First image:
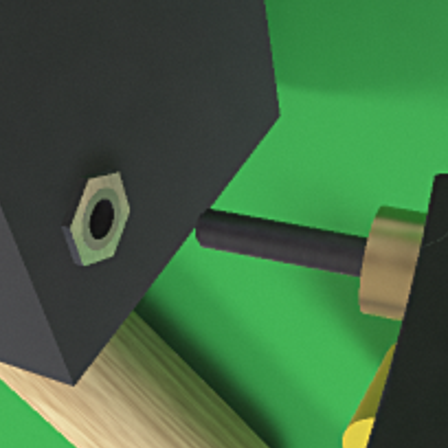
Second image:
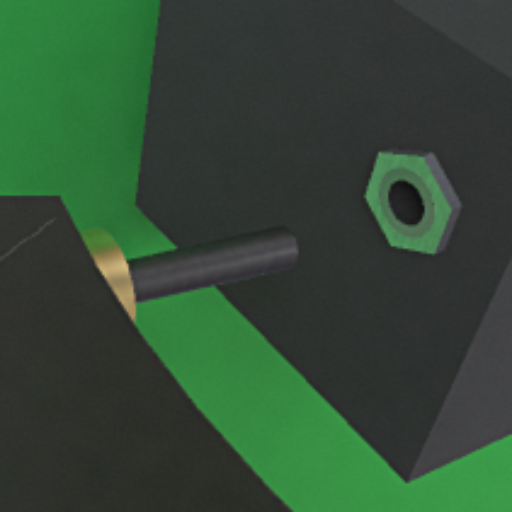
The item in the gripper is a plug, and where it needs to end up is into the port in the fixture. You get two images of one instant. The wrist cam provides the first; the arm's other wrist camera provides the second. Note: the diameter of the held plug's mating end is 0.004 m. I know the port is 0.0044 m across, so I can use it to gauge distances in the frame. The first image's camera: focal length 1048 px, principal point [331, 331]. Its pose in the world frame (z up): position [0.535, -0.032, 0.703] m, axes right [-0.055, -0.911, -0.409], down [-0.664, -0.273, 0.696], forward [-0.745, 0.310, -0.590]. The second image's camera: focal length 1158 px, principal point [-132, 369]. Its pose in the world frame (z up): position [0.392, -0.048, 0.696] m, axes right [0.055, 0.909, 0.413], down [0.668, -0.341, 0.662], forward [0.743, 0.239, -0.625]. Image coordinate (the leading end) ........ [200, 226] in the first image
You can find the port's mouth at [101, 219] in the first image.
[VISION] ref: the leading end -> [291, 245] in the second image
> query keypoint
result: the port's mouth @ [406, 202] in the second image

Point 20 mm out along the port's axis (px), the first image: [271, 263]
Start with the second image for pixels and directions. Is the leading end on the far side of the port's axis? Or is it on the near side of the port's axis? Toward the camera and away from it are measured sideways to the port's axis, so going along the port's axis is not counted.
Far side
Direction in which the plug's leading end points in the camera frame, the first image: [-0.96, -0.20, 0.20]
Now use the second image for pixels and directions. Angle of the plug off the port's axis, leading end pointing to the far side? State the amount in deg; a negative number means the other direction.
-2
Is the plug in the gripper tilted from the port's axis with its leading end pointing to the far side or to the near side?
Near side
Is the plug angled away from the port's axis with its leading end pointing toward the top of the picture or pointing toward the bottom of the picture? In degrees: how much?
8° down
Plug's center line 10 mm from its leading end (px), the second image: [190, 268]
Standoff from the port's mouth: 11 mm
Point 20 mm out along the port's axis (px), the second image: [222, 276]
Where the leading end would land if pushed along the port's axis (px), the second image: [392, 205]
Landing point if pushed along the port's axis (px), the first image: [105, 202]
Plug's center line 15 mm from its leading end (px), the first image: [343, 253]
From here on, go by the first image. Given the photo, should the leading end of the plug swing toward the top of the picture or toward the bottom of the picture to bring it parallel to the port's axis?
Up
